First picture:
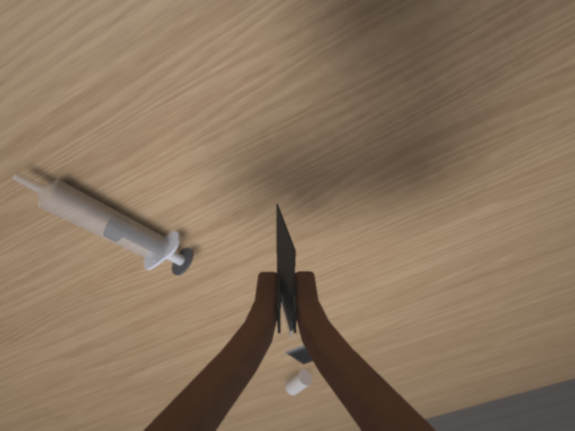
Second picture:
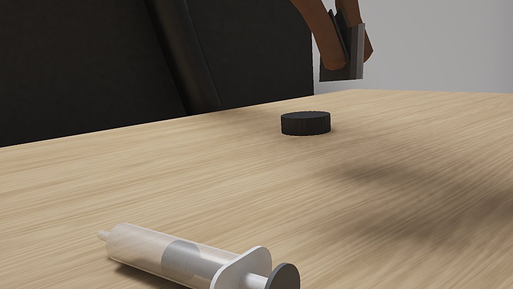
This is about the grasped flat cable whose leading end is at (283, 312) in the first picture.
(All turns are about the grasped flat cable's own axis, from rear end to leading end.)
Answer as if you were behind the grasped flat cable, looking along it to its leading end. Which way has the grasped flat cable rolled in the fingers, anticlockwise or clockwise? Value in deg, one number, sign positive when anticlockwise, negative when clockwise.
14
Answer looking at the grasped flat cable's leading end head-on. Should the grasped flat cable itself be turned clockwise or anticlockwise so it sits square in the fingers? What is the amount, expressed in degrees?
14 deg anticlockwise
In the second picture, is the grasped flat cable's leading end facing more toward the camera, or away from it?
toward
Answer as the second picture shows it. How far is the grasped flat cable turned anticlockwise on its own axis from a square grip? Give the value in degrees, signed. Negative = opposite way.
-14
